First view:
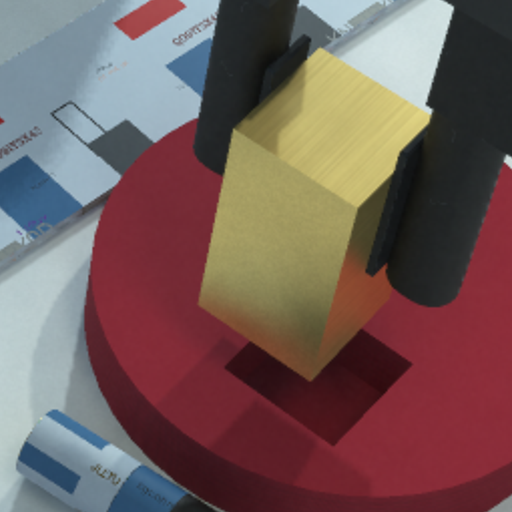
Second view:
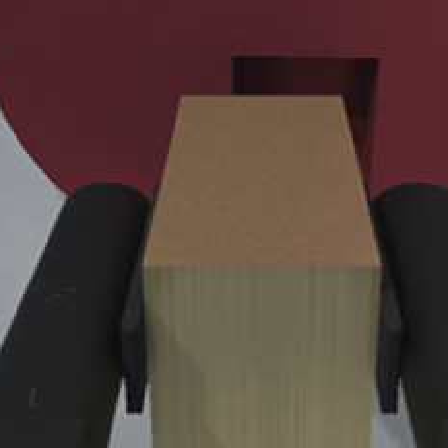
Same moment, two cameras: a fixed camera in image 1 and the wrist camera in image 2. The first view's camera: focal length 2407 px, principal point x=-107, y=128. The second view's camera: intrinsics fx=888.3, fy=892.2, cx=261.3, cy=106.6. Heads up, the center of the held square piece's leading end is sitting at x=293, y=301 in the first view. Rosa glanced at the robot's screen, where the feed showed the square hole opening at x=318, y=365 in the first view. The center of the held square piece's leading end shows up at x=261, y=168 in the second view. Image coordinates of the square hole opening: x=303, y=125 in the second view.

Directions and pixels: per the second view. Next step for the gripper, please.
Shift the held square piece 7.7 mm right and 0.9 mm to the near side. Then slide it straight in.
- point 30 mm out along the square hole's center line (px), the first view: x=343, y=272
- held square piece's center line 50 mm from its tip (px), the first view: x=336, y=131
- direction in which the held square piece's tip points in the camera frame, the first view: [-0.02, 0.65, 0.76]
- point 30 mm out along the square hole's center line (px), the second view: x=311, y=202
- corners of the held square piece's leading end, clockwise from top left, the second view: x=181, y=95, x=341, y=95, x=336, y=236, x=186, y=236
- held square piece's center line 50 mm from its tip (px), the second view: x=261, y=355
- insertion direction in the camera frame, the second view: [0.00, -0.37, 0.93]
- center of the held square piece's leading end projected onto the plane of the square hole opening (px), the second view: x=261, y=132
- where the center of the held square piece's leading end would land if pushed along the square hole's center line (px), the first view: x=282, y=348
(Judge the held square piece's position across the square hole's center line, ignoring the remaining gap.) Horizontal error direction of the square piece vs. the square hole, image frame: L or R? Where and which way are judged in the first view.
L
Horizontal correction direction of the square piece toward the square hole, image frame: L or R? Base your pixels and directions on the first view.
R
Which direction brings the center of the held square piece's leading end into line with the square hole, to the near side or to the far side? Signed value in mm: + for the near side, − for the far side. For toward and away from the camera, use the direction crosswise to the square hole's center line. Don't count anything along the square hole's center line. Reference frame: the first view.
+1.8
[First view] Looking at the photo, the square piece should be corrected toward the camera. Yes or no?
Yes
